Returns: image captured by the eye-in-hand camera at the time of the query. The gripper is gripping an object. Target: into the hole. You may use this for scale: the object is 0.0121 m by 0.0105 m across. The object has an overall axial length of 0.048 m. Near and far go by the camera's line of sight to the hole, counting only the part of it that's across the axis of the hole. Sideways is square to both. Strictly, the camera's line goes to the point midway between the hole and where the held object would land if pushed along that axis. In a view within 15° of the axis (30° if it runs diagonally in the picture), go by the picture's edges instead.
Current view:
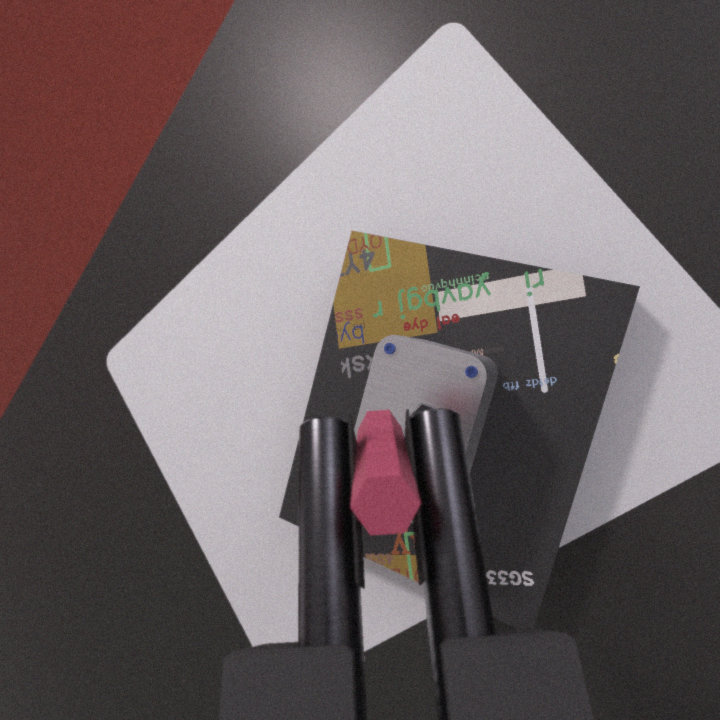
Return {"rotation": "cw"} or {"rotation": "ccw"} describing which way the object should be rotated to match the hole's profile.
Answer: {"rotation": "cw"}

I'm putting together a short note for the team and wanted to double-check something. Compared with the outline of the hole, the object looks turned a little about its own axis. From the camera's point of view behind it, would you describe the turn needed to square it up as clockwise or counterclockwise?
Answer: Clockwise

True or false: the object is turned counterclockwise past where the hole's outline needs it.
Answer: True

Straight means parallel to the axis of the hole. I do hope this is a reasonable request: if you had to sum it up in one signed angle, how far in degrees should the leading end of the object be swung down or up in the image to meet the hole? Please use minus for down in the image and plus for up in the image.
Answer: -16°

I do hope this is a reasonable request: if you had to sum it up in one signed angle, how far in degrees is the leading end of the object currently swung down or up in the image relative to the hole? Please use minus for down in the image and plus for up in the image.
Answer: +16°

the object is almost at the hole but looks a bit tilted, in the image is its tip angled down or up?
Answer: its tip is angled up.

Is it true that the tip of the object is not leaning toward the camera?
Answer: Yes

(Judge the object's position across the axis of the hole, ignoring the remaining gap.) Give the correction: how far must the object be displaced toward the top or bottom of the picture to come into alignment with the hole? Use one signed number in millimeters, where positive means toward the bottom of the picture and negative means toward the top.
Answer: +4.3 mm
